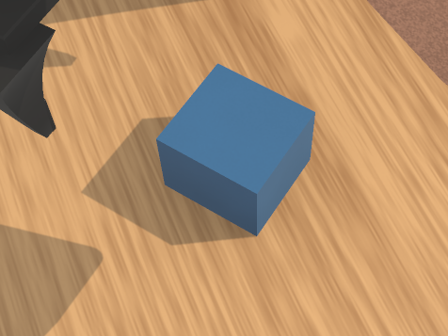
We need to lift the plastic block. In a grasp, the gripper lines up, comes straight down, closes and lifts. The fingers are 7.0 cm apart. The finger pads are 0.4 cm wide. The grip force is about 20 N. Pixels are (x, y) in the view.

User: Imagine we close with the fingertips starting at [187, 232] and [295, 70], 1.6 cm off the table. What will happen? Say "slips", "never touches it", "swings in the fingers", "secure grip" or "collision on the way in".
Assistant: secure grip
